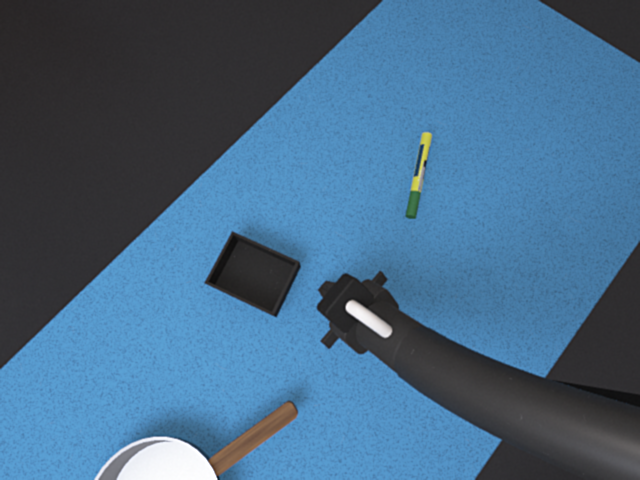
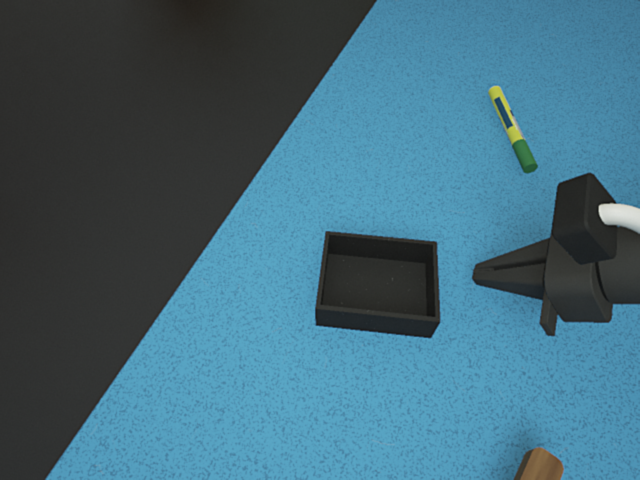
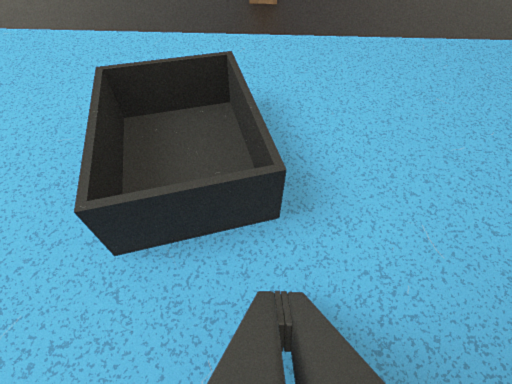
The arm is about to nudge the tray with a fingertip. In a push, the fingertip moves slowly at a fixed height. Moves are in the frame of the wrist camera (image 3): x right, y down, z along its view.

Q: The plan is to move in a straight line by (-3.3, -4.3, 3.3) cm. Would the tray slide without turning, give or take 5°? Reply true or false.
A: true
